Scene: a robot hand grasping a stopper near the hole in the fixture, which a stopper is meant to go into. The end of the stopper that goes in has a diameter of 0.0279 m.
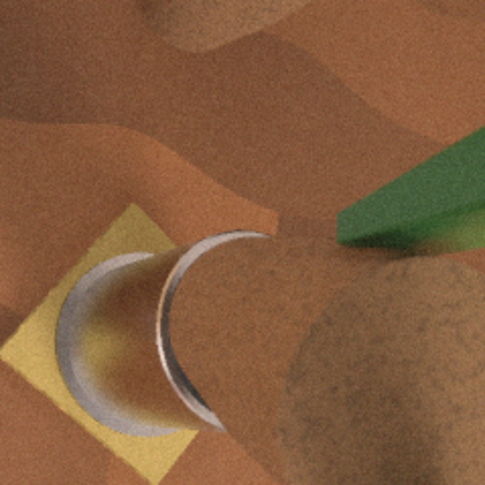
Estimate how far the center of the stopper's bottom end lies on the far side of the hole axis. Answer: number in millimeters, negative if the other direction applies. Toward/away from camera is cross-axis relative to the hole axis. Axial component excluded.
-8
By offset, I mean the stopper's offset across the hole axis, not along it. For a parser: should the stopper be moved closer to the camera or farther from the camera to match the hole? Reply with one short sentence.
It should be moved farther from the camera.
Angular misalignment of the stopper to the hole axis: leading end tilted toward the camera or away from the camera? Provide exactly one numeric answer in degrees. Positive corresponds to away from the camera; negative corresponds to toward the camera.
7
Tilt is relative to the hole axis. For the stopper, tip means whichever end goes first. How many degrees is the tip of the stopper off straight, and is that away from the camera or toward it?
7°, away from the camera
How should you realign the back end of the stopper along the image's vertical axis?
Tilt it up
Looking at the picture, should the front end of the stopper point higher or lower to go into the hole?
lower
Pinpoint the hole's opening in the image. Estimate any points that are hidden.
(253, 332)
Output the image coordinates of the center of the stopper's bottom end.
(248, 320)
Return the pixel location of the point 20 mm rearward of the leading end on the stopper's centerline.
(315, 355)
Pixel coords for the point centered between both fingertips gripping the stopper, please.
(384, 393)
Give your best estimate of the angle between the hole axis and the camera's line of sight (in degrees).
29
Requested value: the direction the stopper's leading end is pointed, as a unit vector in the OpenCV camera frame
[-0.47, -0.31, 0.82]
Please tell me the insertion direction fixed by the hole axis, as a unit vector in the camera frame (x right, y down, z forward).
[-0.56, -0.04, 0.83]
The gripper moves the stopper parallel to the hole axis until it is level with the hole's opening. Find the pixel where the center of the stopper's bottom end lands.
(202, 327)
